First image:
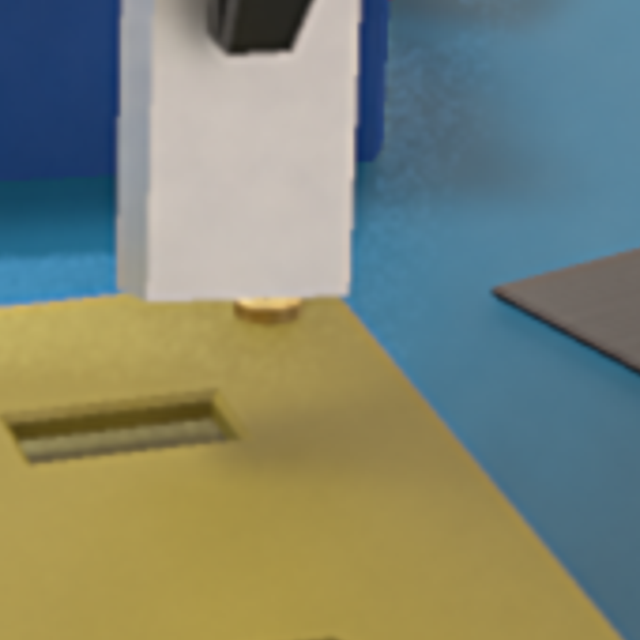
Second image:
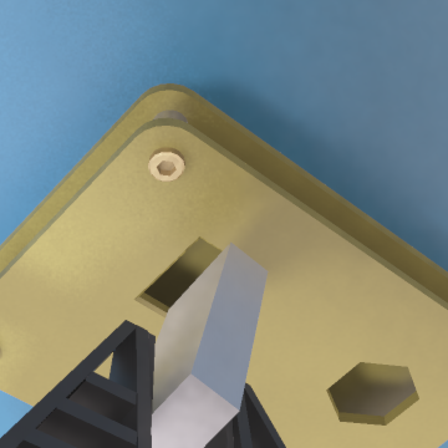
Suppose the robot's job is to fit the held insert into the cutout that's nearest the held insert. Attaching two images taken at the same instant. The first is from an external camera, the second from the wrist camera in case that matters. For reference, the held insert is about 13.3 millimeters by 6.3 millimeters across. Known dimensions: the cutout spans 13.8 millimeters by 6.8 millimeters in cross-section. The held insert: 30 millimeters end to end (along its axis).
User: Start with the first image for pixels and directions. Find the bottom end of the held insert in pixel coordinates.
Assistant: [231, 292]

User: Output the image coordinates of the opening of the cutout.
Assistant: [124, 426]

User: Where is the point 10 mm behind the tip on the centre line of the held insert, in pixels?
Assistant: [236, 131]

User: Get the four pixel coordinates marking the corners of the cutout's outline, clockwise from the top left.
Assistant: [6, 416], [212, 392], [243, 435], [32, 460]

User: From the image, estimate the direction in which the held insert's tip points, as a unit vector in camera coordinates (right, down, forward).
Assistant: [0.00, 0.96, 0.29]

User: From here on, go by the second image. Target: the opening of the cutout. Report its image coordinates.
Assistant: [187, 281]

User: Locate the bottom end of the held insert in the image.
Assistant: [217, 290]

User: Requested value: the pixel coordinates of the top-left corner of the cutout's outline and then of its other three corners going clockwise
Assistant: [138, 299], [200, 240], [237, 264], [176, 321]

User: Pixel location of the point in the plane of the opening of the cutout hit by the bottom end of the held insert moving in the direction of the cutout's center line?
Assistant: [218, 250]

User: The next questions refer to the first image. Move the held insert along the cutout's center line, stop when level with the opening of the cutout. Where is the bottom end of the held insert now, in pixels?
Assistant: [228, 411]

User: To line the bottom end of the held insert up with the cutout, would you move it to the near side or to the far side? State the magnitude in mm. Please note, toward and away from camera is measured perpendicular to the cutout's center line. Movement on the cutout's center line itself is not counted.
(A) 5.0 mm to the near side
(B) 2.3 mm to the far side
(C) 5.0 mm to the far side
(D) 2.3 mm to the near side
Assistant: D

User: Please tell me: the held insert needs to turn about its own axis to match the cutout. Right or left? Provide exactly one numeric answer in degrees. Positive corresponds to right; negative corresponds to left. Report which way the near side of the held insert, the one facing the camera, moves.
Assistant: -2

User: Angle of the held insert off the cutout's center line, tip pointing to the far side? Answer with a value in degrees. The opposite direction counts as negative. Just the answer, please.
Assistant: -16

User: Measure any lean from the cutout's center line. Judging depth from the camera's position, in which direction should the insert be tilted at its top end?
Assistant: Toward the camera's position
